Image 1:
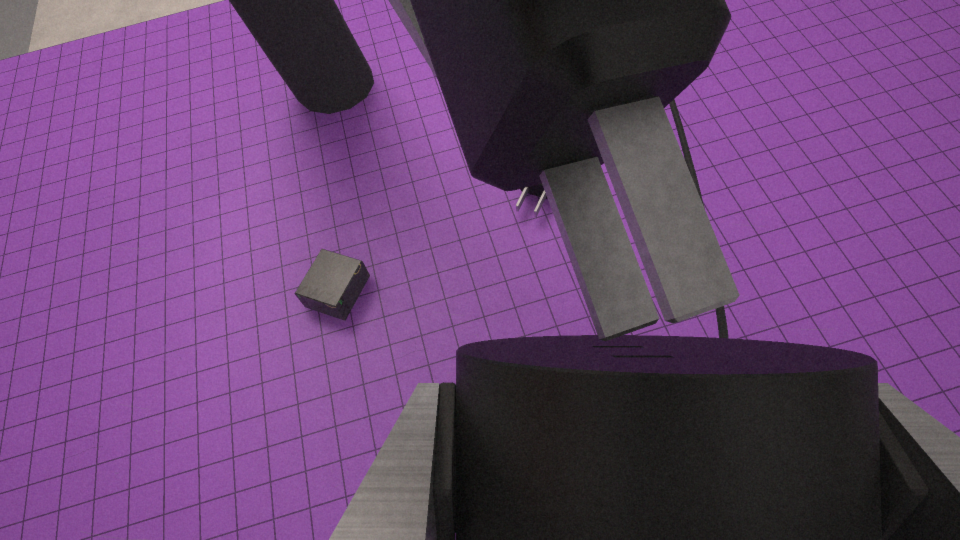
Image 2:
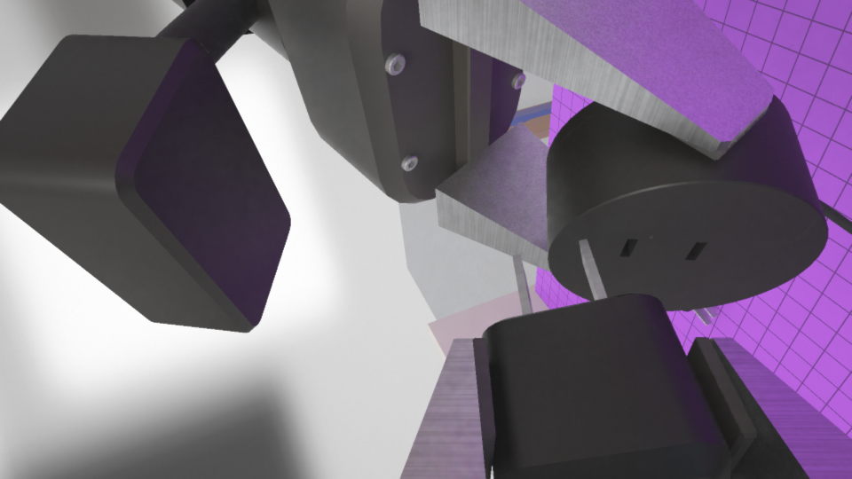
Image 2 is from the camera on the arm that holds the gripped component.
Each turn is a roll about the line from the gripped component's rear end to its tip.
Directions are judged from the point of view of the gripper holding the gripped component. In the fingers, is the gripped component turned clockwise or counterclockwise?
Counterclockwise

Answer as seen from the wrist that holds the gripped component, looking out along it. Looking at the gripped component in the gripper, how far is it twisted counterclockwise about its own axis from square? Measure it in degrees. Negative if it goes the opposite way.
17
